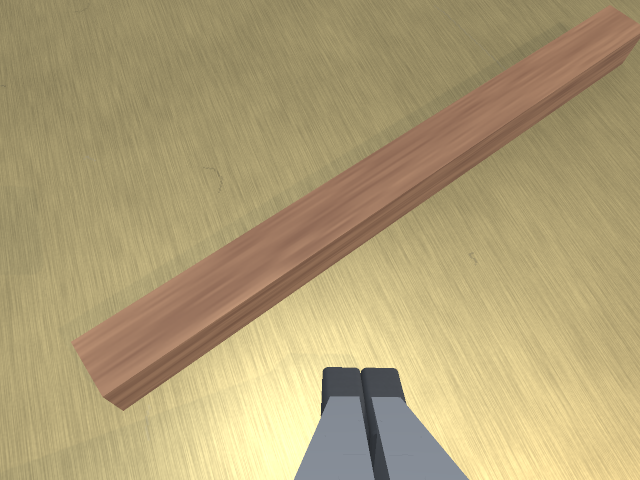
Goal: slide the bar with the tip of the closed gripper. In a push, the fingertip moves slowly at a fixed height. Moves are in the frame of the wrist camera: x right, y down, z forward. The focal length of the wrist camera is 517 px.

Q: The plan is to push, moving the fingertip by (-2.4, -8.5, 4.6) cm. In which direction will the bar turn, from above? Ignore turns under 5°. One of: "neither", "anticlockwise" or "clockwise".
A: clockwise

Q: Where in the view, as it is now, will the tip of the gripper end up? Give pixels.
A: (280, 117)

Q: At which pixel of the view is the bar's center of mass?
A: (412, 169)

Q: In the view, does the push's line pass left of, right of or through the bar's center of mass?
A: Left of it

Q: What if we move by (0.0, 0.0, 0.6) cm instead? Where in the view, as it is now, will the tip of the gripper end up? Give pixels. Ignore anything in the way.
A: (357, 386)

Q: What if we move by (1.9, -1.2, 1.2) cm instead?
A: (421, 340)
